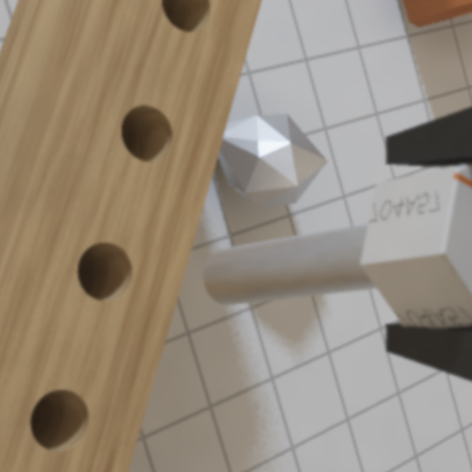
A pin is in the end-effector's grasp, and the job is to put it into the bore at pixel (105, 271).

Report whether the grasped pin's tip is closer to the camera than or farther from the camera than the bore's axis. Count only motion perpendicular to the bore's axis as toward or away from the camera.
farther

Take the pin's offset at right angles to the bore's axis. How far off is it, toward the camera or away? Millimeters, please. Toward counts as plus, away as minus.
-12.3 mm

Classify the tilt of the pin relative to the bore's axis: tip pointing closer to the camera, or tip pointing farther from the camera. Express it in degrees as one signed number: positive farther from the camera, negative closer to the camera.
-4

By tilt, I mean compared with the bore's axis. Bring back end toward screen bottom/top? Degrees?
Toward screen bottom, 2°

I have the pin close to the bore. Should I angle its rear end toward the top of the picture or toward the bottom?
Bottom
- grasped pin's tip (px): [226, 276]
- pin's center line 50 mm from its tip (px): [411, 250]
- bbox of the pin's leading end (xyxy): [203, 248, 249, 305]
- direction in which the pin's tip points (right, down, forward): [-0.71, 0.10, 0.70]
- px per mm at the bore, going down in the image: 5.0
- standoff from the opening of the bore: 24.7 mm
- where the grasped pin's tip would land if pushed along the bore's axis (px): [162, 282]
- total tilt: 4°
